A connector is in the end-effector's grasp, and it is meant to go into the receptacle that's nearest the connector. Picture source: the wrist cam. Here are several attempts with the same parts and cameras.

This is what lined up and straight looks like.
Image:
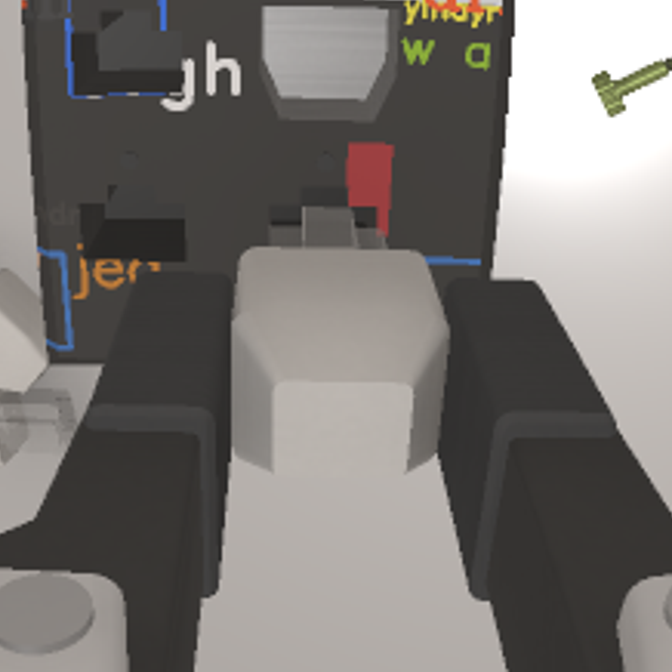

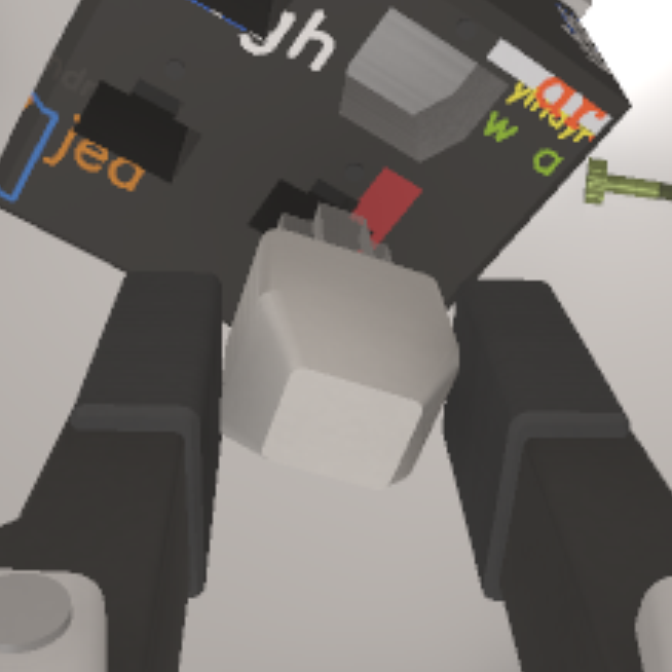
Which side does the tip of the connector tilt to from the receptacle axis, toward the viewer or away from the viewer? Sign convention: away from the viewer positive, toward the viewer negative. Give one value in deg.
+12.5
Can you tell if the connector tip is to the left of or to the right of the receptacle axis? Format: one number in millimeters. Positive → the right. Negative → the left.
+2
